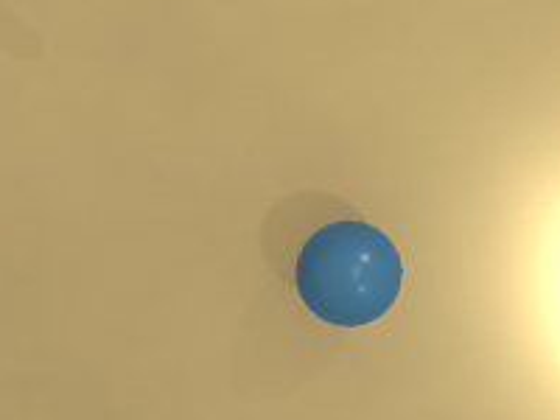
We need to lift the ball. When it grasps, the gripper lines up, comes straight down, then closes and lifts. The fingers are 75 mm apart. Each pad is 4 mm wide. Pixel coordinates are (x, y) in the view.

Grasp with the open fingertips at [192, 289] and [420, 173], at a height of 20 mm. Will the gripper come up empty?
Yes.
